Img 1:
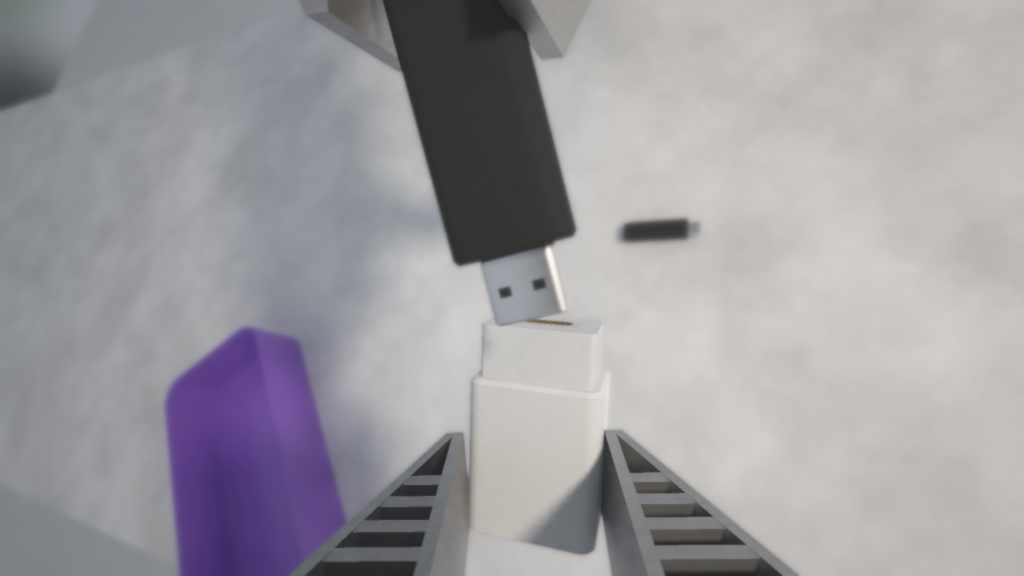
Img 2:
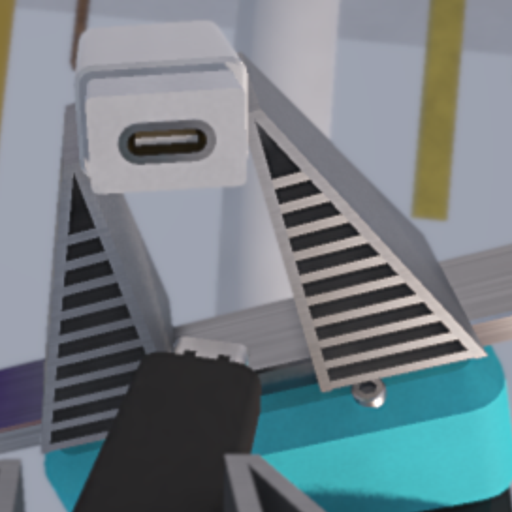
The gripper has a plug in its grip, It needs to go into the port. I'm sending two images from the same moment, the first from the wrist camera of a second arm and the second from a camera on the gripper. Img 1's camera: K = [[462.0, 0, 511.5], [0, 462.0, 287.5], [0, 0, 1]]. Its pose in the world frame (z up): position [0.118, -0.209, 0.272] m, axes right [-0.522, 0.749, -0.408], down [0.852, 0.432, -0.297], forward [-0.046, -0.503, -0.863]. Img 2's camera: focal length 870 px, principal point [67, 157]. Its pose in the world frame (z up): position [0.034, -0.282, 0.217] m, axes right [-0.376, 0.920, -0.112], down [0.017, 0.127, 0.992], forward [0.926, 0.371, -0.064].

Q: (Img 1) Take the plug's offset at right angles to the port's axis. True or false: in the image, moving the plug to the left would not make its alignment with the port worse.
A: False
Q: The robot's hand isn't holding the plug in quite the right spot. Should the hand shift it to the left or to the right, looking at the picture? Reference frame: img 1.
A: It should shift it to the right.
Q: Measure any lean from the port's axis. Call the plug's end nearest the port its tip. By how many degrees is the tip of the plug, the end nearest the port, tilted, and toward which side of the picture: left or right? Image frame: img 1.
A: 17° to the right
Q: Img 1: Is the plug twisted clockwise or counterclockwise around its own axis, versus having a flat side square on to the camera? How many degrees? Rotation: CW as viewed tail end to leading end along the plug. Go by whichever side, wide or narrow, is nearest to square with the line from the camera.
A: clockwise, 18 deg
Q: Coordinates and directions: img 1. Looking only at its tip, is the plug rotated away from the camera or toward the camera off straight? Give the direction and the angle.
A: Toward the camera, 3°
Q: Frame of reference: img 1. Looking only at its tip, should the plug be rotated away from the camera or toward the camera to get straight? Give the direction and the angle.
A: Away from the camera, 3°
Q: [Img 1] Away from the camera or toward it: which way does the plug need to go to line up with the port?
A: away
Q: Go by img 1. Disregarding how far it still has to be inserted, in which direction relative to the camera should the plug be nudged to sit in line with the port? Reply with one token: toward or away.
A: away
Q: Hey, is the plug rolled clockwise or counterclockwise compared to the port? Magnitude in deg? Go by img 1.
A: clockwise, 2 deg
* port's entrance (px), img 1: [544, 322]
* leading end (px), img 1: [533, 318]
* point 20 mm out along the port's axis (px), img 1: [550, 188]
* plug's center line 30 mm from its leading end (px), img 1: [457, 27]
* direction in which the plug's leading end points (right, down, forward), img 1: [0.25, 0.97, 0.05]
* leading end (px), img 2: [212, 348]
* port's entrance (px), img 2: [166, 142]
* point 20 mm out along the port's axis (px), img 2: [183, 214]
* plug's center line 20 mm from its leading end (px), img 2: [172, 468]
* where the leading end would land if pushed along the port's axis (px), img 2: [207, 325]
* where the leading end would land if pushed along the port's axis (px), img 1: [531, 364]
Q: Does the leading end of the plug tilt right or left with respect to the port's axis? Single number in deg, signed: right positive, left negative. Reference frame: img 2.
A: +17
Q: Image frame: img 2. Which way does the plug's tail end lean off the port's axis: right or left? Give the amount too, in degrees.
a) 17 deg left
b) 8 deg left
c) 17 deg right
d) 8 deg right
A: a
